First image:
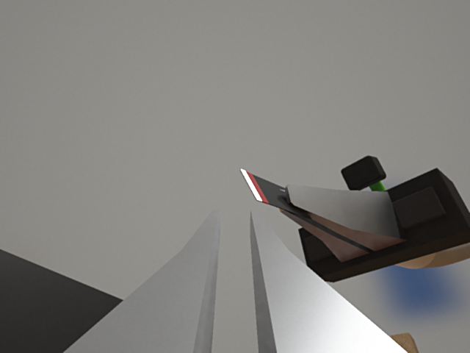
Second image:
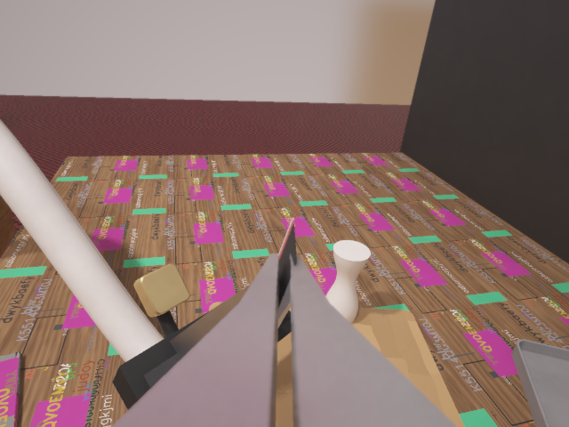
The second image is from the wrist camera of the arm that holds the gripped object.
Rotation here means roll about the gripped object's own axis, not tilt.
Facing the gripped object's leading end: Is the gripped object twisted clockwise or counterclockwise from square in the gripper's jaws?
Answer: counterclockwise
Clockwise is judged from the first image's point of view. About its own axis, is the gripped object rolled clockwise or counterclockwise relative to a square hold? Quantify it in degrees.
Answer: counterclockwise, 20°
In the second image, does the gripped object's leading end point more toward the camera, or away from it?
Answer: away
